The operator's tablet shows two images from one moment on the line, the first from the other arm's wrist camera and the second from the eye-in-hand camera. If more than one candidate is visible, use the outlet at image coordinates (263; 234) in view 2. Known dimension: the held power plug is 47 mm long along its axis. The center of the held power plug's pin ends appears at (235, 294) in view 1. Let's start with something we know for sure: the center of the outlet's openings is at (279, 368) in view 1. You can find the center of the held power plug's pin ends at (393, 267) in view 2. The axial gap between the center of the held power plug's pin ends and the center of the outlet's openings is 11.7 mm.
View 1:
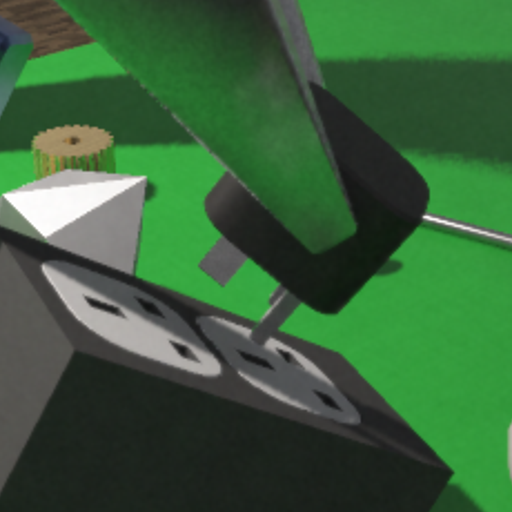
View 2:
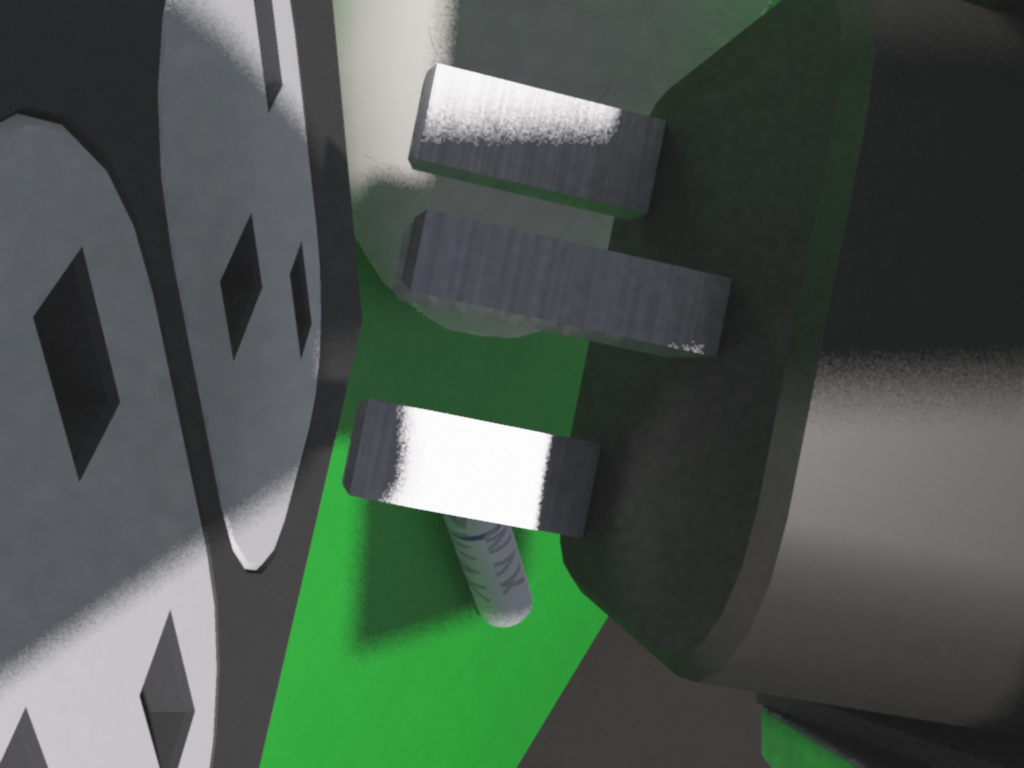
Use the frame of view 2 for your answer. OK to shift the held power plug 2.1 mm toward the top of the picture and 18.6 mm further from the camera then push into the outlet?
No. Tilt the held power plug's tail end 12.6° toward the top of the picture and 9.1° nearer to the camera, pivoting on its tip. Roll it 34.1° anticlockwise, as seen from its tail end. Then make that move, and guide it straight in.
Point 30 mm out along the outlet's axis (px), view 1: (340, 264)
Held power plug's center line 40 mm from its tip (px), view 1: (341, 171)
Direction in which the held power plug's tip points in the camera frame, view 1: [-0.62, 0.62, 0.48]
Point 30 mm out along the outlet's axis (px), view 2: (671, 234)
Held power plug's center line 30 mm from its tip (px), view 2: (869, 371)
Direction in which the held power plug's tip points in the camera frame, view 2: [-0.97, -0.20, -0.17]
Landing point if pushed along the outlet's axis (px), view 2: (191, 267)
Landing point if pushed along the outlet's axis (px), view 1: (212, 335)
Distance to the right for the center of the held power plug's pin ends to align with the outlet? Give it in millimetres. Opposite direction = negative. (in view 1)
18.1
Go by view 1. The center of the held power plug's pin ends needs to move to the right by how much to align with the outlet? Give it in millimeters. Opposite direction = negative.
18.1
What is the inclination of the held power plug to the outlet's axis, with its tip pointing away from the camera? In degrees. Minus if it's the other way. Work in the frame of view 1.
11.2
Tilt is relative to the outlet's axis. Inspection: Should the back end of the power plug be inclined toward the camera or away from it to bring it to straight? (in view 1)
The back end should be inclined 11.2° away from the camera.
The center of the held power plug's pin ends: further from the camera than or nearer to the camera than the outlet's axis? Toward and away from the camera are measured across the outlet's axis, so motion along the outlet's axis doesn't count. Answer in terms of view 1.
Nearer
